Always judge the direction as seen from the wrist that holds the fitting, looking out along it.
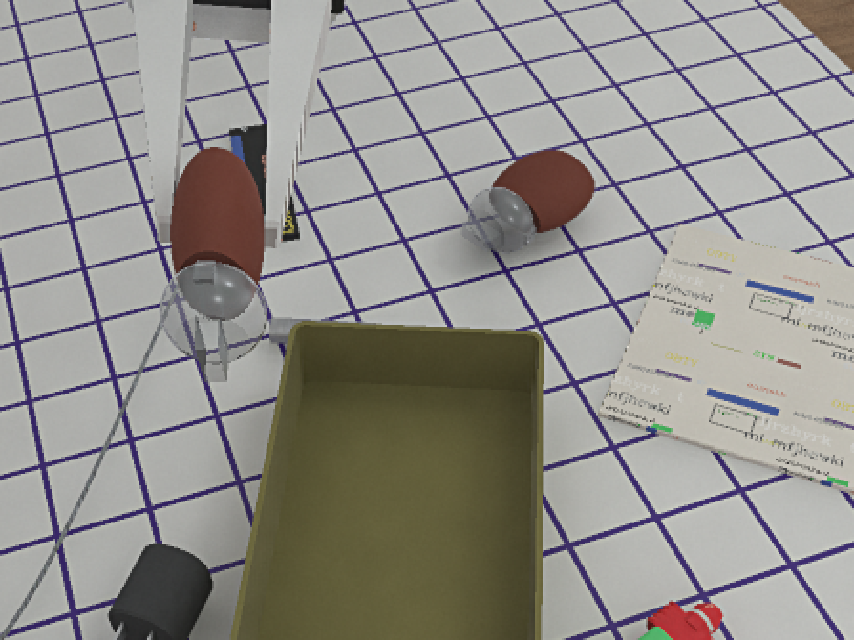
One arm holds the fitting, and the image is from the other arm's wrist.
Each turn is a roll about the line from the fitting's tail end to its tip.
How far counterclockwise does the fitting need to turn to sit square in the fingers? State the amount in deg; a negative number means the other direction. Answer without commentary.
8
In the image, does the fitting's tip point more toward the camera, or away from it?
Toward
